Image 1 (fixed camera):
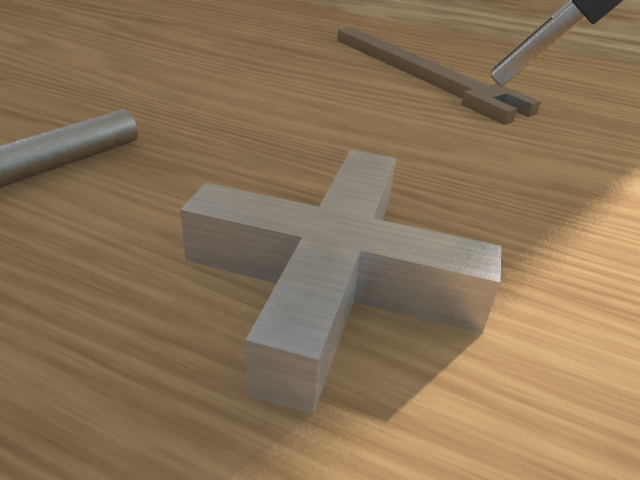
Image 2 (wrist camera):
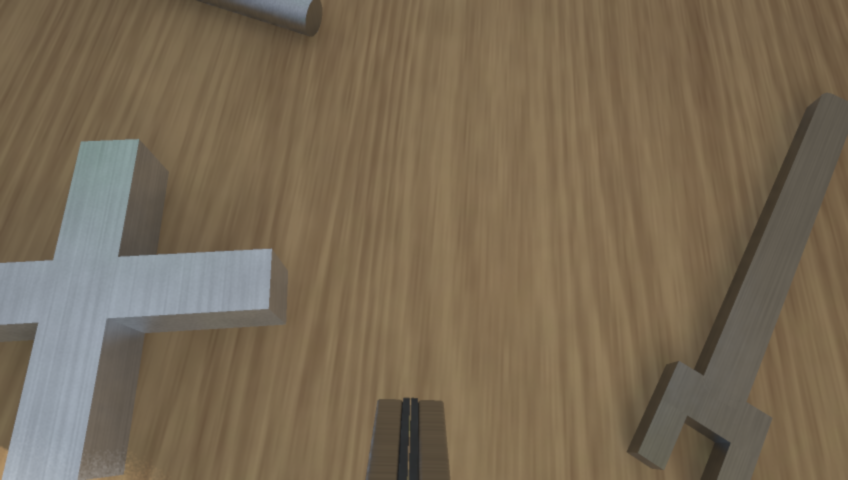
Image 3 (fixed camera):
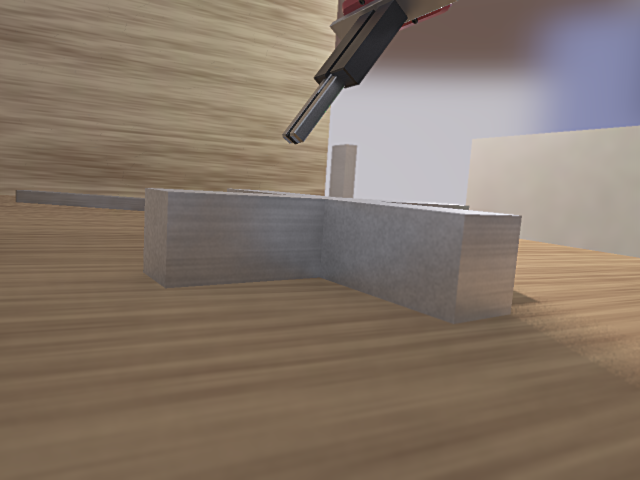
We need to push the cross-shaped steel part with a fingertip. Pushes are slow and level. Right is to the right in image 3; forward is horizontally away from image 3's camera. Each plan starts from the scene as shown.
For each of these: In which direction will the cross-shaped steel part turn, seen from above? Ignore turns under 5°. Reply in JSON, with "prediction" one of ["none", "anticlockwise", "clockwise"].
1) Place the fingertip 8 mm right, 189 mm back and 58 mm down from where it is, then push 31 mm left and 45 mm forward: {"prediction": "clockwise"}
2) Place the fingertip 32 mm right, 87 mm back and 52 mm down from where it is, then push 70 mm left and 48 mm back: {"prediction": "anticlockwise"}
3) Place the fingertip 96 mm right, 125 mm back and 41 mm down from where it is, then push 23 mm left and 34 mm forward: {"prediction": "anticlockwise"}
